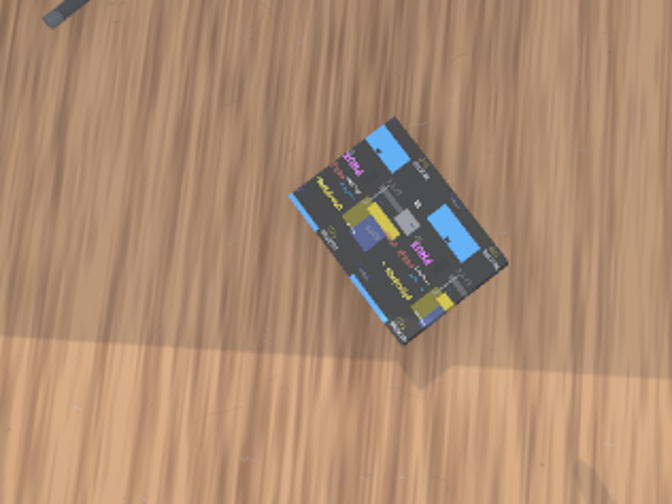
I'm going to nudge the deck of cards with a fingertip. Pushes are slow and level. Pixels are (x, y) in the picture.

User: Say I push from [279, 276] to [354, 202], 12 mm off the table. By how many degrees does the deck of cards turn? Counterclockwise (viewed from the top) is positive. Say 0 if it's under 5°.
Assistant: -23
